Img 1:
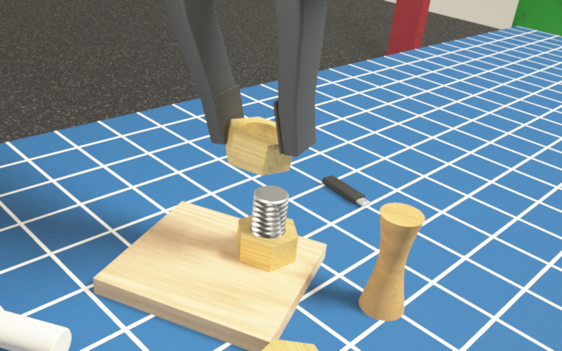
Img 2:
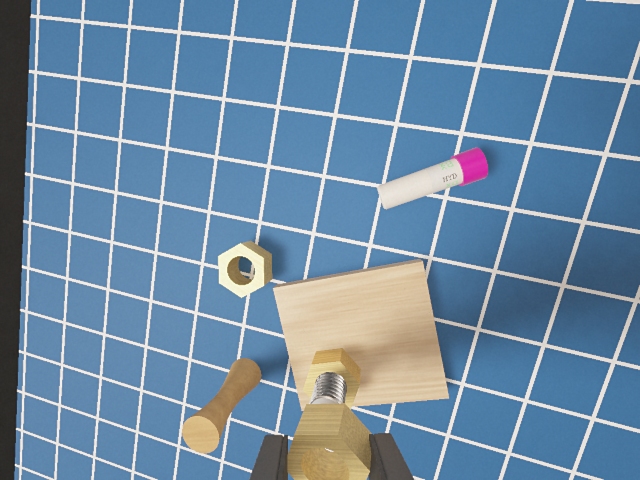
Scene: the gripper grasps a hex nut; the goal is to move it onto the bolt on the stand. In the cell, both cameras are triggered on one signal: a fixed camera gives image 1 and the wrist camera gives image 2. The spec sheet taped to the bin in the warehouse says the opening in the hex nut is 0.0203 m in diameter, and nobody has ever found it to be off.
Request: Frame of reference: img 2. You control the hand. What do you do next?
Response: Tilt the hex nut's tail end 4° to the right and 5° nearer to the camera, pivoting on its leading end. Shift the hex nut 5.6 mm to the left and 8.0 mm further from the camera. Then guide it straight on.
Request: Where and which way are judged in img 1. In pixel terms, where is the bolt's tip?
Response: [271, 193]
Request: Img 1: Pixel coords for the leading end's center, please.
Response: [256, 159]
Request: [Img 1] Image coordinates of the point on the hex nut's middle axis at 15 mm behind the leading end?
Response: [262, 133]
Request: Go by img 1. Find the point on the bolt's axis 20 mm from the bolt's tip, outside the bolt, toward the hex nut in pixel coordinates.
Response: [274, 161]
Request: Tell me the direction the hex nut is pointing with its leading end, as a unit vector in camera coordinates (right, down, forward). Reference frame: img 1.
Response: [-0.20, 0.88, 0.43]
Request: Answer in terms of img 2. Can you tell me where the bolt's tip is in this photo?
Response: [325, 413]
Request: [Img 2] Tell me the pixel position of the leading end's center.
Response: [333, 433]
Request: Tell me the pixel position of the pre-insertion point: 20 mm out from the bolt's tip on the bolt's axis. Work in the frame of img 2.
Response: [319, 443]
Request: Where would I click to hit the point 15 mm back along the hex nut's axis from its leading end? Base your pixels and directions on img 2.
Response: [325, 464]
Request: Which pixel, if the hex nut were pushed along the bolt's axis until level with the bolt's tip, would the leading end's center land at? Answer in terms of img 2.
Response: [337, 402]
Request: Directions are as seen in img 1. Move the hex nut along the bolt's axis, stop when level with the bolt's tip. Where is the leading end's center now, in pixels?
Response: [253, 193]
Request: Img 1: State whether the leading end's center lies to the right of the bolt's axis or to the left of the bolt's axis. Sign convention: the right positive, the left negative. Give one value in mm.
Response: -9.5
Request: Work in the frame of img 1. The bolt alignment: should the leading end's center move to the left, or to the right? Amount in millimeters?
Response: right, 9.5 mm
